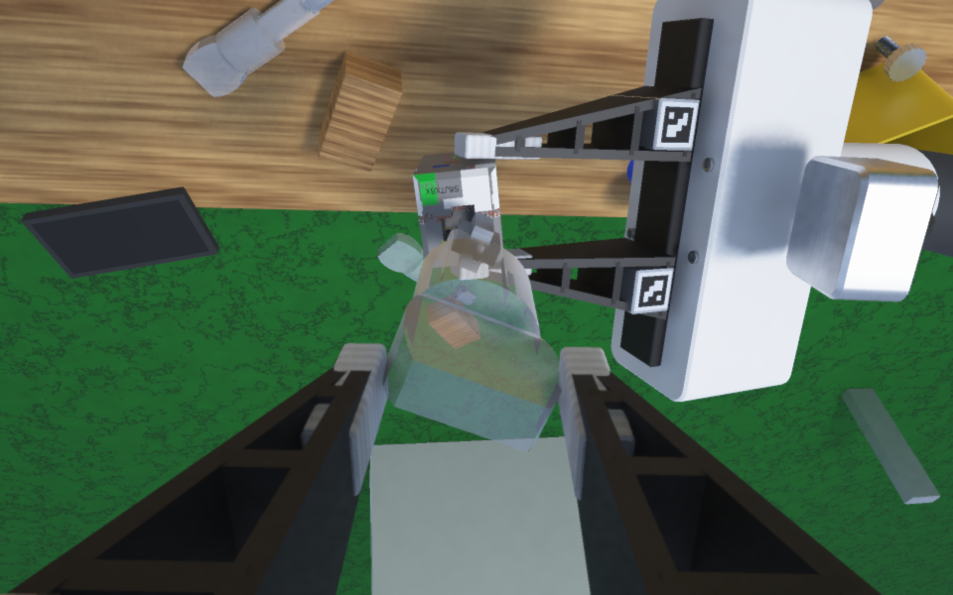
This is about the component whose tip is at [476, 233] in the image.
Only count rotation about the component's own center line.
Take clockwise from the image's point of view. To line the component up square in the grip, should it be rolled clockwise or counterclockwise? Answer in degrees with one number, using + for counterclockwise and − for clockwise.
21.6
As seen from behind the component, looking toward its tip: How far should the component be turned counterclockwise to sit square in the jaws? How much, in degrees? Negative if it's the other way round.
21.6
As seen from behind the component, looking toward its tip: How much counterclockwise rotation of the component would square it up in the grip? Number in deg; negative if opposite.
21.6
